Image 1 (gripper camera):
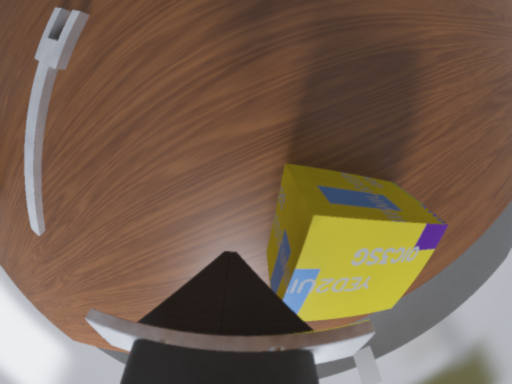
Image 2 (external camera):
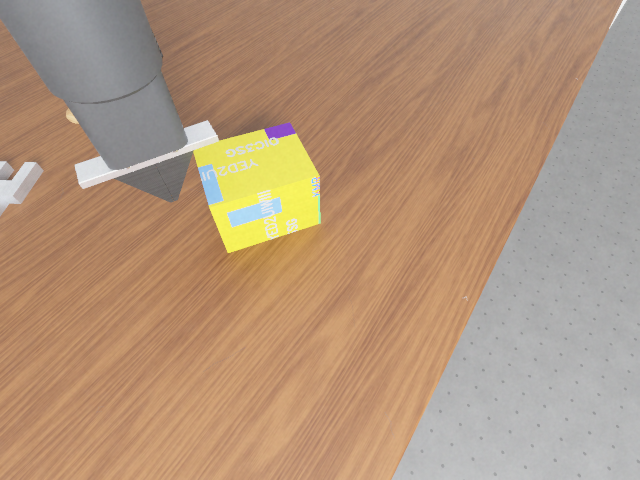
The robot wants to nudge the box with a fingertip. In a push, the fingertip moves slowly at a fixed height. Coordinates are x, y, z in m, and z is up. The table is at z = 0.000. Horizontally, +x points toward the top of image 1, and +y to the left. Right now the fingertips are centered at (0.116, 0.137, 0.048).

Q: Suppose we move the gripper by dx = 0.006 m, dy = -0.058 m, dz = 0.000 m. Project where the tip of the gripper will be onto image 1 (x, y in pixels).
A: (343, 241)

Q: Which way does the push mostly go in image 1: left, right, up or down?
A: right

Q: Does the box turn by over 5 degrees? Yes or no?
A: Yes

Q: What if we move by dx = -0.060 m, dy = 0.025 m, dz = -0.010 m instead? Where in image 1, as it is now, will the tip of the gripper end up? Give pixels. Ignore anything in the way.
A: (204, 302)

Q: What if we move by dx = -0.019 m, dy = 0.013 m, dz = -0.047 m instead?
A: (219, 231)

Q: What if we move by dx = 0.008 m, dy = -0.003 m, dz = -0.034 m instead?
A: (239, 208)

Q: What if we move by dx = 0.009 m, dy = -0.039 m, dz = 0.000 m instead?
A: (310, 239)
